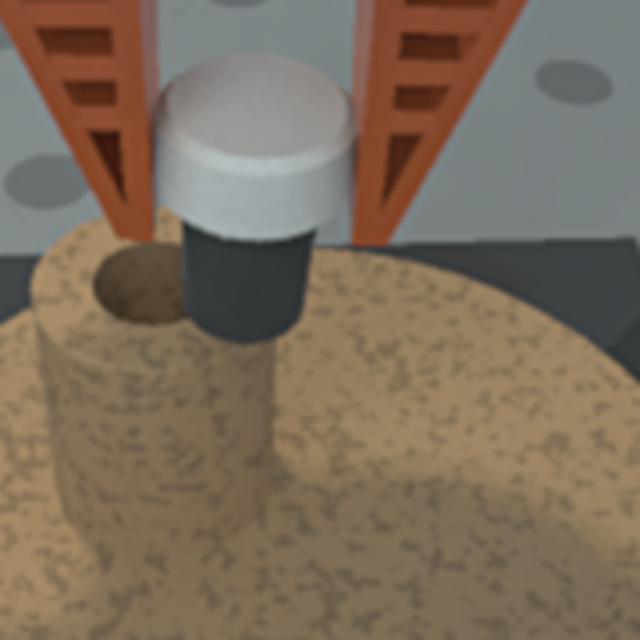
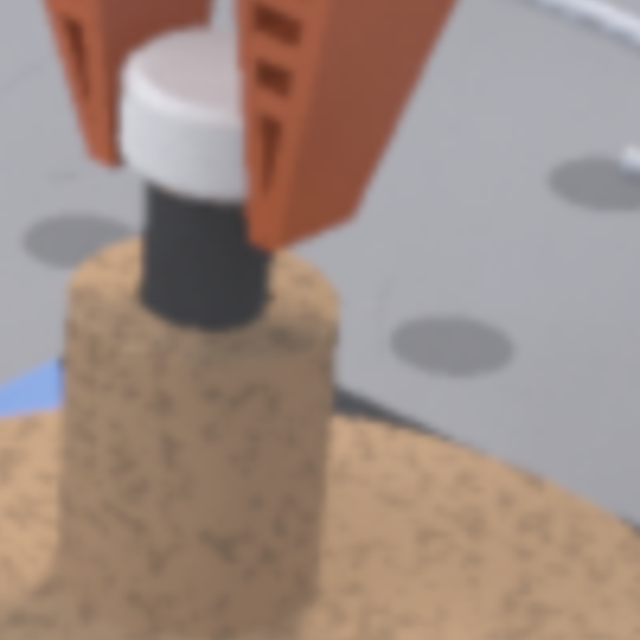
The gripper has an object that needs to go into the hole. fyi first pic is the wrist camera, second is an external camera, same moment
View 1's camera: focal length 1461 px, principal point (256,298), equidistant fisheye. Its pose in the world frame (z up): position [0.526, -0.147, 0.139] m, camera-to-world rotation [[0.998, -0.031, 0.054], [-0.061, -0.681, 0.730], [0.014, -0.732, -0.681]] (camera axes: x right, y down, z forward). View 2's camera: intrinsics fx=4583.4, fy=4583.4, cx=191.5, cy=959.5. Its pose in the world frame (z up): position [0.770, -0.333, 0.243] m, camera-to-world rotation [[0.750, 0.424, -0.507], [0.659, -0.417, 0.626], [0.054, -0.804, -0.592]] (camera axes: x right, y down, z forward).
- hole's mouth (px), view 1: (154,282)
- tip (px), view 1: (243,301)
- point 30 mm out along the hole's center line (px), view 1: (144,39)
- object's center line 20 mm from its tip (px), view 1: (255,133)
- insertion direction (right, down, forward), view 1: [-0.01, 0.73, 0.68]
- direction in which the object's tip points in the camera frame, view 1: [-0.06, 0.73, 0.68]
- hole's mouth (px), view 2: (204,294)
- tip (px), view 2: (203,299)
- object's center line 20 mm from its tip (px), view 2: (222,102)
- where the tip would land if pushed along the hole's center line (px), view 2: (199,364)
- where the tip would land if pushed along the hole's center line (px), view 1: (243,351)
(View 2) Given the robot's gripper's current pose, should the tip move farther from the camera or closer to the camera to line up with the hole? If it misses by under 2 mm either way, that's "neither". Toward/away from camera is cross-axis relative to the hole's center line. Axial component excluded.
farther
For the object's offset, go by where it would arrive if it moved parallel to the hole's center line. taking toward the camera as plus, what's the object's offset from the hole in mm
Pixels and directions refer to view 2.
+13.7 mm
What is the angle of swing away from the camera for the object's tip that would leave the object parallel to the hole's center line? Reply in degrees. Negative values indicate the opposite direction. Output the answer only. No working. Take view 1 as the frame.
0
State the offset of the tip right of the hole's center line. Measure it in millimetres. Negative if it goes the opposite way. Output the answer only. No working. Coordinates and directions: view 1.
+8.9
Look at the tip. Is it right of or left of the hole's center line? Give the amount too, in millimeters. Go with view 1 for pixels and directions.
right, 8.9 mm
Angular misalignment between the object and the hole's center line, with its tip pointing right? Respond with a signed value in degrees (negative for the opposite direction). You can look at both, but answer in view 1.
-2
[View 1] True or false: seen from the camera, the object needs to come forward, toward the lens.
False
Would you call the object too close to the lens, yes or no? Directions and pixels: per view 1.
Yes
